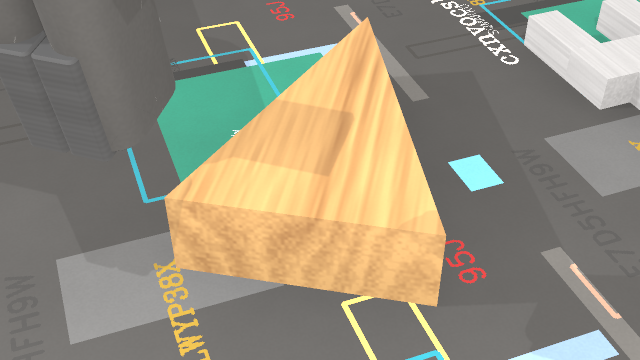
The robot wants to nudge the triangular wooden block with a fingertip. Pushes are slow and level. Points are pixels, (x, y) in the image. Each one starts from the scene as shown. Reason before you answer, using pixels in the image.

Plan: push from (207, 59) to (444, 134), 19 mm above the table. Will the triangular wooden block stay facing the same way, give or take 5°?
Center of mass: (328, 169)
Looking along the push, its line passes 26 mm left of the center of mass.
Pushing on the left turns it clockwise.
Answer: No

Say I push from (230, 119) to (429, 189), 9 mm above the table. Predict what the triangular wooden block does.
Center of mass: (328, 169)
Looking along the push, its line passes 11 mm left of the center of mass.
Pushing on the left turns it clockwise.
Answer: It slides, and turns clockwise by about 35° (seen from above).

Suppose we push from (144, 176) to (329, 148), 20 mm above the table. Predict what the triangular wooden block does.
Center of mass: (328, 169)
The line of the push goes through the center of mass.
The fingertip meets that side 44° from head-on, so it slides along it, and the force ends up right of the center of mass.
That turns it counterclockwise.
Answer: It slides, and turns counterclockwise by about 15° (seen from above).

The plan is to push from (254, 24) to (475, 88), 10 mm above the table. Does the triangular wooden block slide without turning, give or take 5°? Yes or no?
Center of mass: (328, 169)
Looking along the push, its line passes 66 mm left of the center of mass.
Pushing on the left turns it clockwise.
Answer: No

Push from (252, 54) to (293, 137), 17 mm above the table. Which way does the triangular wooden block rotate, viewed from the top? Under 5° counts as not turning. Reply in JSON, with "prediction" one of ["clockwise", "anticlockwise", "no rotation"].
Center of mass: (328, 169)
Looking along the push, its line passes 7 mm right of the center of mass.
The fingertip meets that side 42° from head-on, so it slides along it, and the force ends up near the center of mass.
Answer: {"prediction": "no rotation"}
